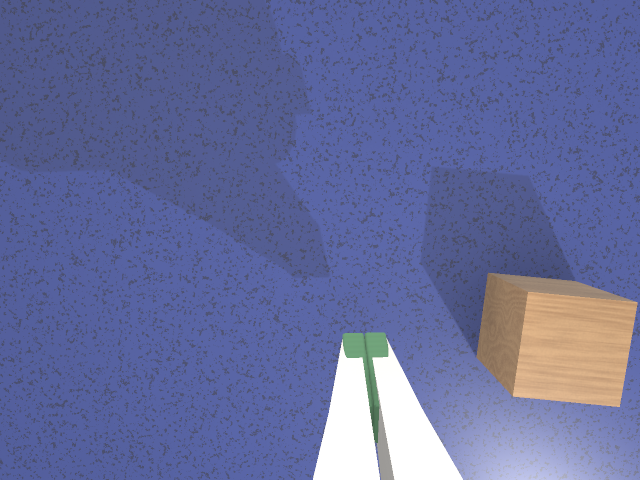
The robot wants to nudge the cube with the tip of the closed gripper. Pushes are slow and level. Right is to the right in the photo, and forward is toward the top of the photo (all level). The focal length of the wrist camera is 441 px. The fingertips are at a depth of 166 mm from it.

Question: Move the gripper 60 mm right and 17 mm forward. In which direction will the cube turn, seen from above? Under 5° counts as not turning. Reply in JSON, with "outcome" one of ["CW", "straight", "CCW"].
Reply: {"outcome": "CW"}

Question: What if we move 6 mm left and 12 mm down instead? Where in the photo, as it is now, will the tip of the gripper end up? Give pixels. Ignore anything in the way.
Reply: [344, 339]
